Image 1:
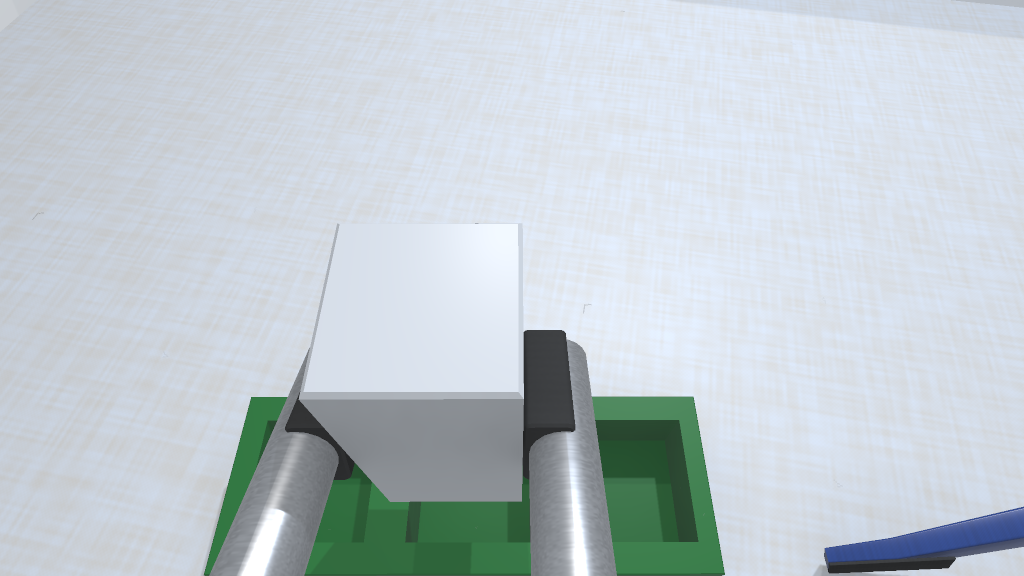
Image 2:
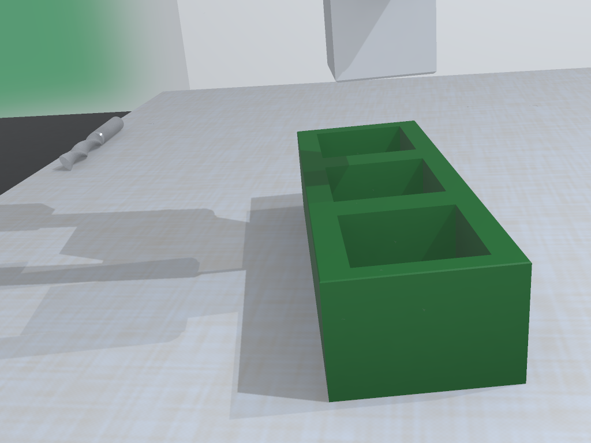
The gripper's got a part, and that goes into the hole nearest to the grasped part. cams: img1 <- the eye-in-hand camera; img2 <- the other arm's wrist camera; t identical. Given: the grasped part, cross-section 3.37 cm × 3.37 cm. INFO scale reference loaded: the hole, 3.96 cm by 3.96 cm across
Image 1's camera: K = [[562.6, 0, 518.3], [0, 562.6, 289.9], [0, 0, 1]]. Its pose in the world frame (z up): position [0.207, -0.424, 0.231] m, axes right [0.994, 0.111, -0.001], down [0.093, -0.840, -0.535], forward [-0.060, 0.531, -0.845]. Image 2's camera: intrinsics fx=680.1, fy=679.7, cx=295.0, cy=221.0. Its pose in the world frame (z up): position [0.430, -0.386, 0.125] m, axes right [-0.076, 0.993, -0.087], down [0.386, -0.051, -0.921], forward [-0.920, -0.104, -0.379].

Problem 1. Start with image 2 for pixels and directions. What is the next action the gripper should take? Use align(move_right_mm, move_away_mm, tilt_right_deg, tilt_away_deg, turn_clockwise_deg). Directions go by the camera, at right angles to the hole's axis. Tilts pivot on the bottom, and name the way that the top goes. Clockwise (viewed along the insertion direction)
align(-0.6, -0.2, 0, 0, 0)
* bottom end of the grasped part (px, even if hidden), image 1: (459, 437)
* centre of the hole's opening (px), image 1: (470, 477)
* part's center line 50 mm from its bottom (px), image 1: (437, 358)
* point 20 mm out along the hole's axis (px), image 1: (466, 461)
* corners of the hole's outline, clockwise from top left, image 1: (417, 420), (529, 420), (531, 542), (405, 542)
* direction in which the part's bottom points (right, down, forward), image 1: [0.00, 0.53, 0.85]
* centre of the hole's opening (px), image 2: (381, 178)
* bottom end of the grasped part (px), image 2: (378, 69)
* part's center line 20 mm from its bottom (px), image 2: (376, 11)
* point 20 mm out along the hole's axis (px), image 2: (379, 126)
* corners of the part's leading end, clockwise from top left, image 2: (329, 66), (414, 58), (433, 73), (337, 82)
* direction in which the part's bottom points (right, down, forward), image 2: [0.09, 0.92, 0.38]
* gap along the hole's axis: 40.7 mm
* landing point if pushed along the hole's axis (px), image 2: (383, 178)
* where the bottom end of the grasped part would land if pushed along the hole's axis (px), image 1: (470, 475)
